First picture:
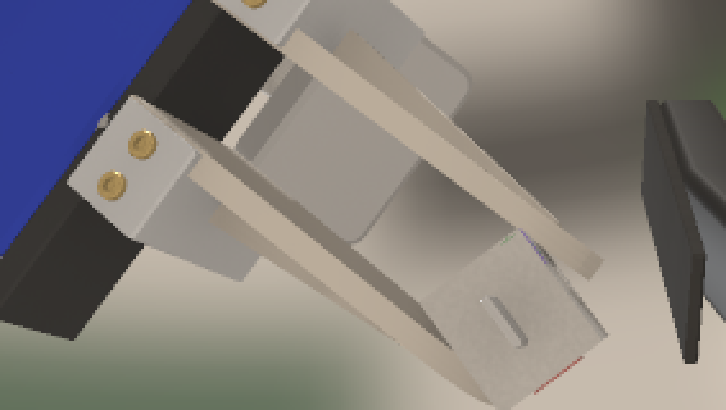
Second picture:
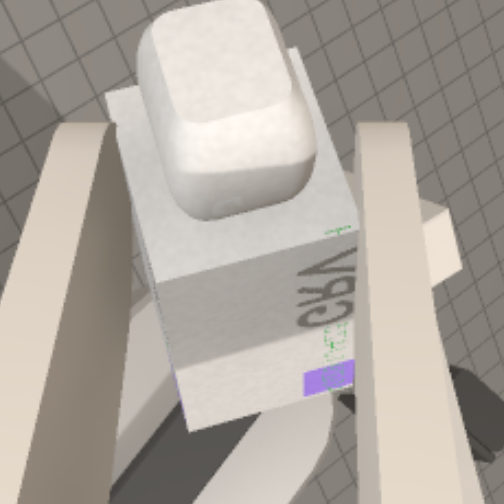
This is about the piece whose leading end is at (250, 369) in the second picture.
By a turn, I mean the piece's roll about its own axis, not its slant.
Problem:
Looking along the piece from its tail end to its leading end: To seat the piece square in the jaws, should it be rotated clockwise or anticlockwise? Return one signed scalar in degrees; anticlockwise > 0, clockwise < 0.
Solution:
-17
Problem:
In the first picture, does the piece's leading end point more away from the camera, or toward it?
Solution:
Toward
